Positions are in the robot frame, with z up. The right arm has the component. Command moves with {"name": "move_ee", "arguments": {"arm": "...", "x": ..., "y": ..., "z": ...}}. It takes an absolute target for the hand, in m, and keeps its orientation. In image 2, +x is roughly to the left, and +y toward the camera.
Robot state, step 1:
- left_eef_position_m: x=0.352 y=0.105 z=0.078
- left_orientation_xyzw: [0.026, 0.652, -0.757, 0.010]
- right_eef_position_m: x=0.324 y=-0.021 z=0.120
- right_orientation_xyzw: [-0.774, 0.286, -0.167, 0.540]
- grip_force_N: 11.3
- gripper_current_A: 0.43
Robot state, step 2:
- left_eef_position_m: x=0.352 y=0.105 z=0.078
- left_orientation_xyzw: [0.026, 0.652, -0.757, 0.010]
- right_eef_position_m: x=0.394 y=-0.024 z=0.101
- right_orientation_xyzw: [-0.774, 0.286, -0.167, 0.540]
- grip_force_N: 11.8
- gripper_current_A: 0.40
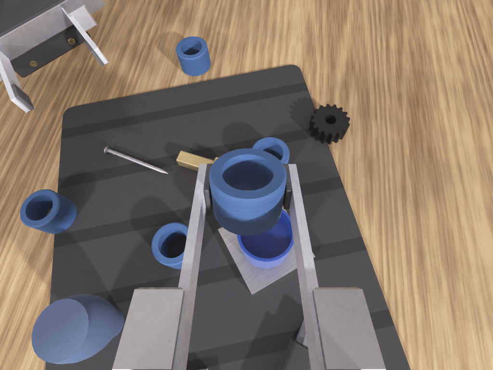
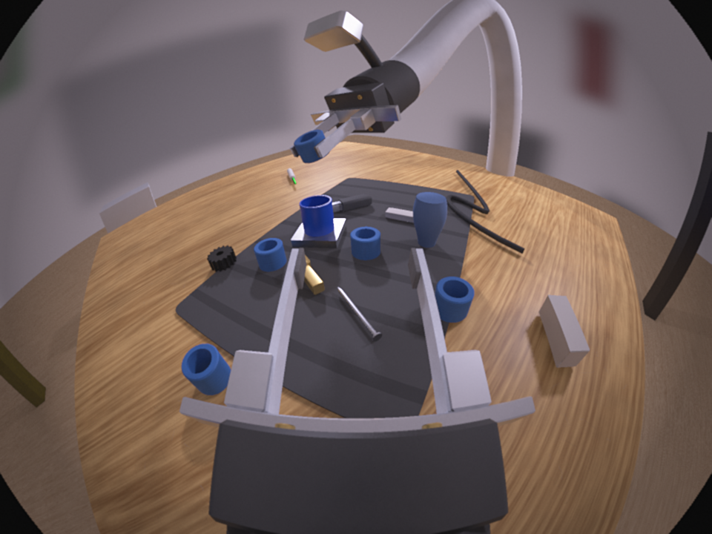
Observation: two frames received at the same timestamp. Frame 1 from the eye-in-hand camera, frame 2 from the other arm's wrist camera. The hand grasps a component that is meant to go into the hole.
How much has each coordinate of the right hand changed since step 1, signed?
x=0.070 y=-0.003 z=-0.019
